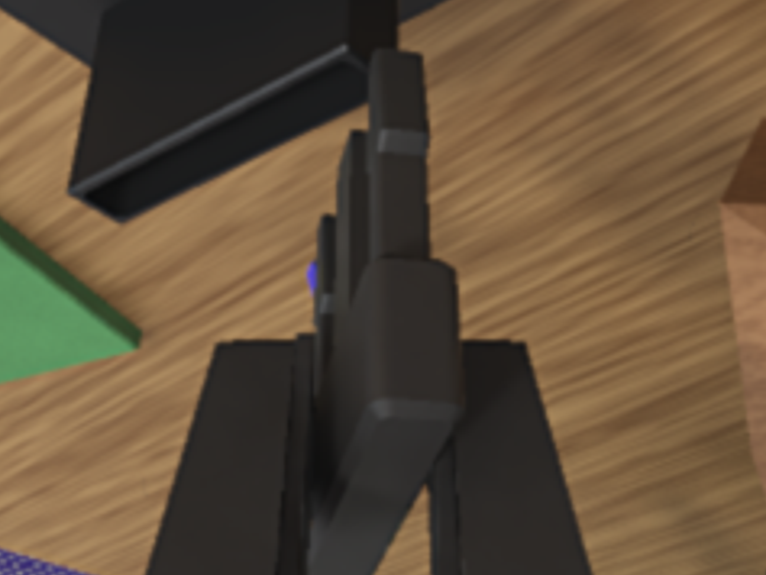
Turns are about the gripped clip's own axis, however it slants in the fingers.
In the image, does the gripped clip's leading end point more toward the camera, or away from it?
away
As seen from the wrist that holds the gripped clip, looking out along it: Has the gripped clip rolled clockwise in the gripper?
yes
